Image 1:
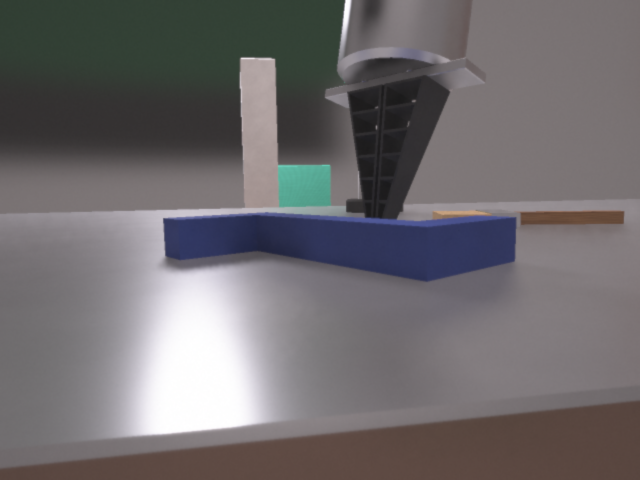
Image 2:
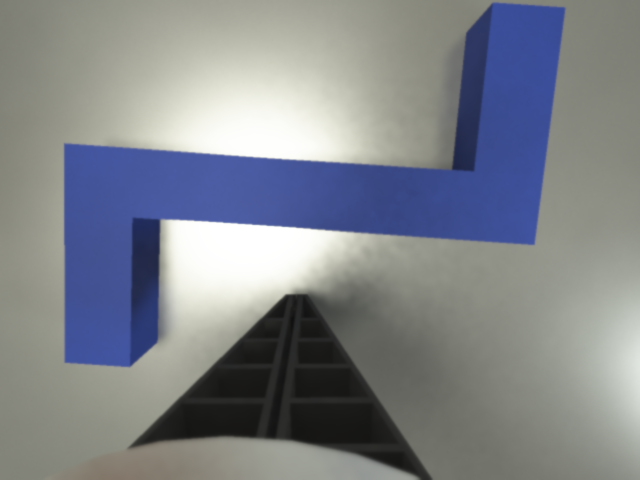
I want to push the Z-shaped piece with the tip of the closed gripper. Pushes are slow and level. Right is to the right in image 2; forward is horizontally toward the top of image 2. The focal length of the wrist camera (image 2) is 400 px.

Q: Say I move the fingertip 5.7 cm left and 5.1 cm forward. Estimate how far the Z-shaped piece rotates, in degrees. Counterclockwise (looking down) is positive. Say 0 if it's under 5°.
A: -12
